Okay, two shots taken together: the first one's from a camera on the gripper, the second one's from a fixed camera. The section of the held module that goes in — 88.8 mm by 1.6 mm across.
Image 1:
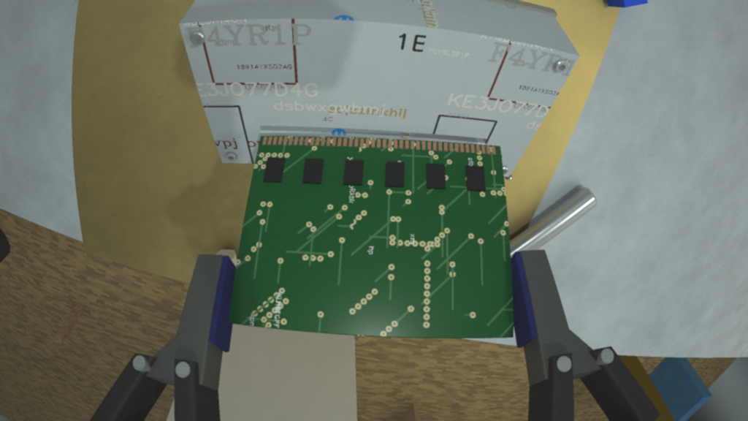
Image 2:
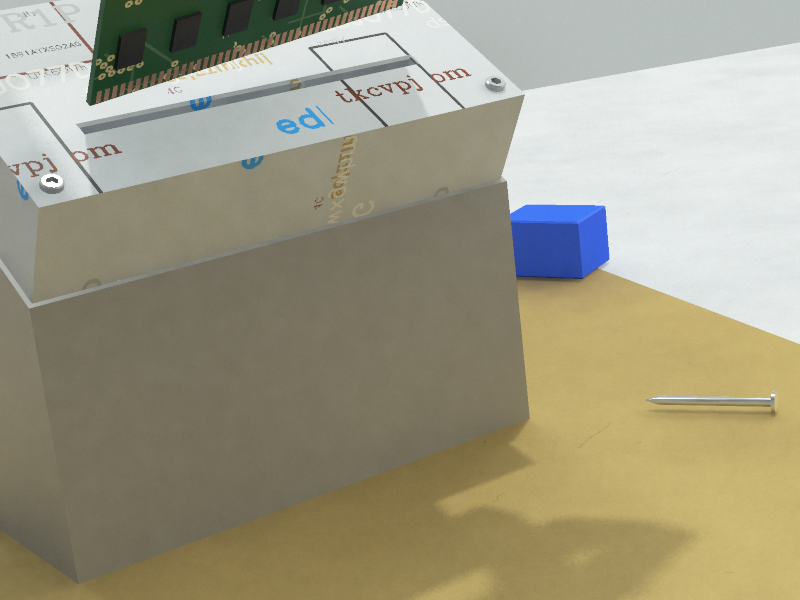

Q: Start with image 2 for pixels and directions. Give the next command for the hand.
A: Swing the held module's tail end 3° to the left and 9° away from the viewer, pivoting on its leading end. Roll it 5° clockwise, as seen from its tail end. Move the held module 0.0025 m to the right and 0.0049 m toward the viewer. Then guide it straight in.
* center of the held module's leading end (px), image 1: (380, 139)
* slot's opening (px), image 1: (376, 133)
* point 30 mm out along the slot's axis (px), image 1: (377, 199)
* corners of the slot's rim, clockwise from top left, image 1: (262, 127), (485, 139), (483, 144), (263, 131)
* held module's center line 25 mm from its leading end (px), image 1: (376, 203)
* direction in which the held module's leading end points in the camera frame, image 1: [0.05, -0.92, 0.38]
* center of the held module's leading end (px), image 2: (253, 51)
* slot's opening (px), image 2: (257, 91)
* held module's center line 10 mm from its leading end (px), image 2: (261, 18)
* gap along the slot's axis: 0.0077 m
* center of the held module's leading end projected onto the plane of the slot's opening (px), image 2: (249, 78)
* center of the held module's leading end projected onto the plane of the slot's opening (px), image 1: (379, 124)
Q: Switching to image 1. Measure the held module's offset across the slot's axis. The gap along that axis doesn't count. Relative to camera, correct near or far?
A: Far
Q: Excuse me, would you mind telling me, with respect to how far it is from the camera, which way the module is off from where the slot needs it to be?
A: Too near the camera
